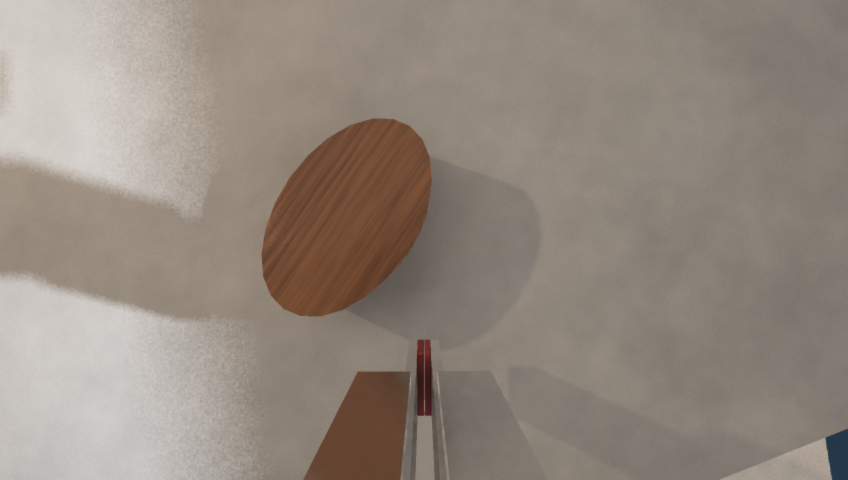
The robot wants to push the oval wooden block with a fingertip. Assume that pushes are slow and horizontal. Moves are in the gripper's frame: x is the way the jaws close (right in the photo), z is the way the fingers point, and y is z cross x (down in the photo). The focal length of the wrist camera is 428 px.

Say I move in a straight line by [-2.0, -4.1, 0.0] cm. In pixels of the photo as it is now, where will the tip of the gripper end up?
[370, 258]

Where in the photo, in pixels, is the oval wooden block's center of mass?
[355, 220]

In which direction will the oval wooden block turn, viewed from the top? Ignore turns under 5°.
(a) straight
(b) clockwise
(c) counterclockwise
a

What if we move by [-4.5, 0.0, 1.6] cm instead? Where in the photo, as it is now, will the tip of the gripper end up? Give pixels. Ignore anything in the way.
[314, 356]

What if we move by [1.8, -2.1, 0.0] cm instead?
[470, 311]

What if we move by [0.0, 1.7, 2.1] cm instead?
[424, 391]
